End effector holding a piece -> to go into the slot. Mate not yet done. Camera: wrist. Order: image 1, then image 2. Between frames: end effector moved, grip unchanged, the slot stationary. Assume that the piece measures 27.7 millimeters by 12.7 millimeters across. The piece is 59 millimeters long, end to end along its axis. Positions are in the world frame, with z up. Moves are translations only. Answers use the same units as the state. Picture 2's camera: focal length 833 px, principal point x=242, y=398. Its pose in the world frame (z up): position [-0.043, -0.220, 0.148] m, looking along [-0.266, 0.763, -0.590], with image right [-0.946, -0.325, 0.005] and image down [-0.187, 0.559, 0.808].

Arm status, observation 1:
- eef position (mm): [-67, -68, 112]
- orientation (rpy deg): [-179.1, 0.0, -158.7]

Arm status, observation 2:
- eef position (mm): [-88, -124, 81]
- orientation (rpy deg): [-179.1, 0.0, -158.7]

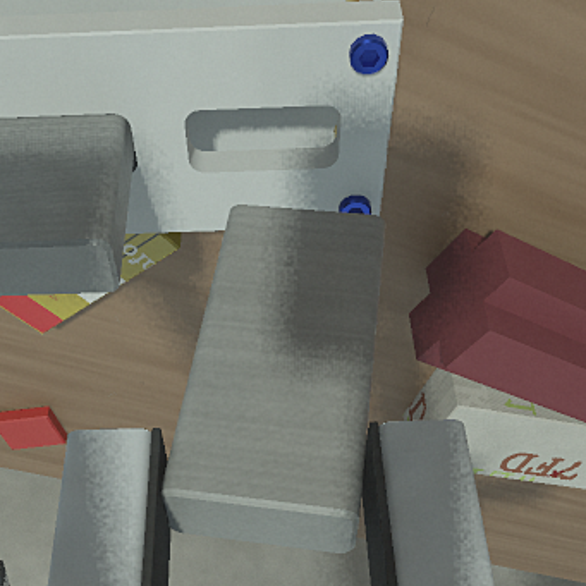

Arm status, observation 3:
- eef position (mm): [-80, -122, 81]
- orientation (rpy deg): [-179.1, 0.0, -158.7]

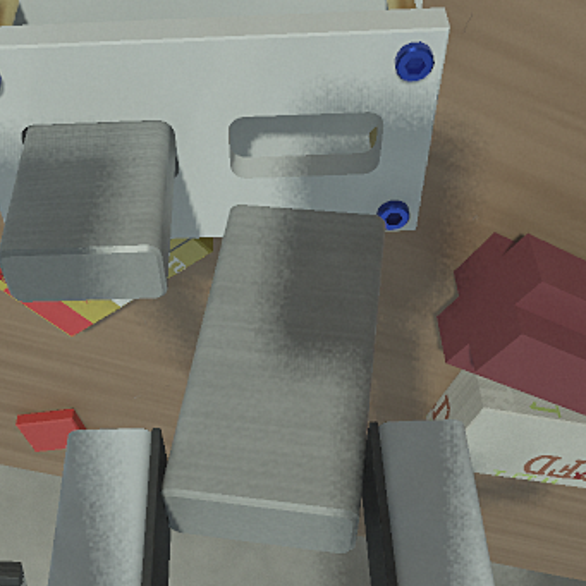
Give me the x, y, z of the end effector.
[-80, -122, 81]
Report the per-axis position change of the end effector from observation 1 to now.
[-13, -54, -31]
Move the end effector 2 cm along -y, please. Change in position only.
[0, -20, 0]
